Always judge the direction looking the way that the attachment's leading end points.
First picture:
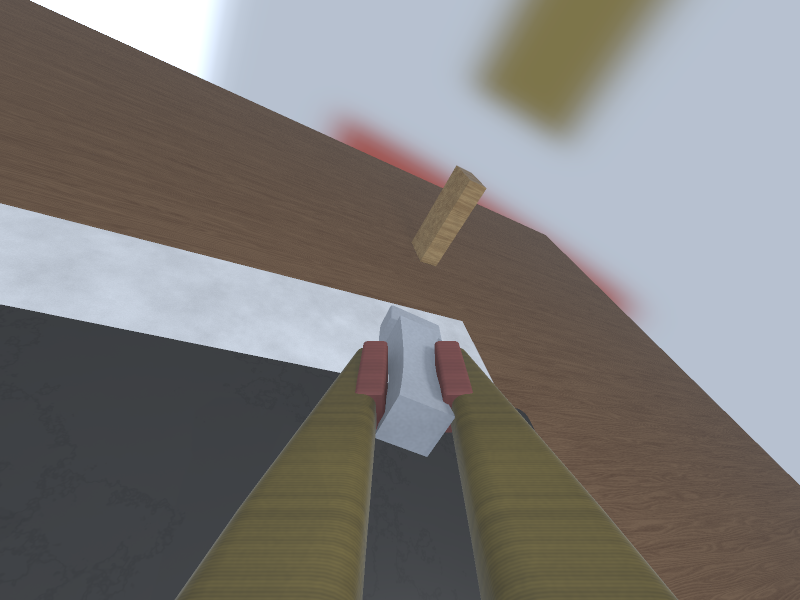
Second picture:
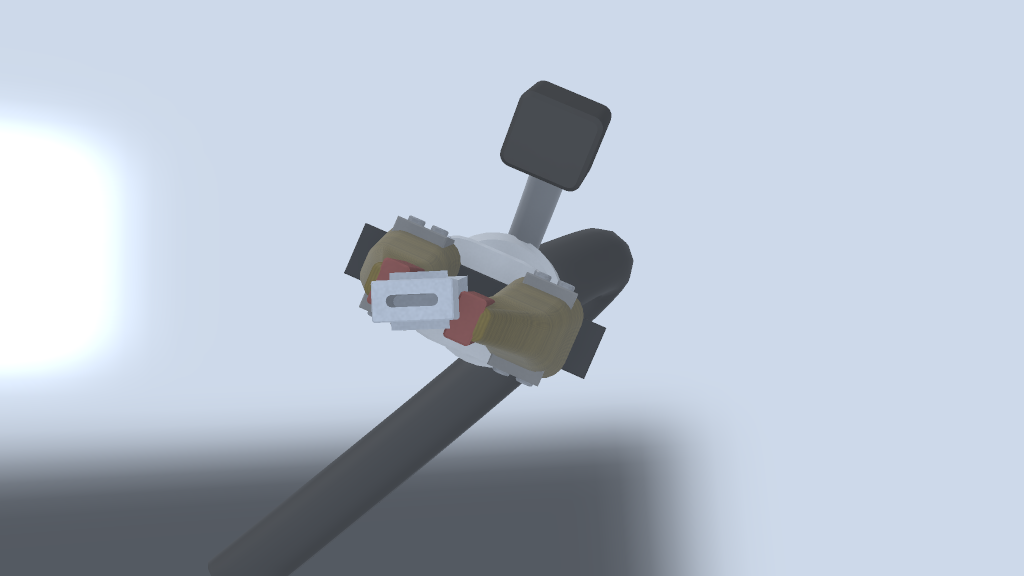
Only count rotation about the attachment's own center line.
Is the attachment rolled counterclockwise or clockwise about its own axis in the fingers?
Clockwise
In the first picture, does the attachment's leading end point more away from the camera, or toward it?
Away
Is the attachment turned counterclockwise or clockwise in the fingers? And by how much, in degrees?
26° clockwise
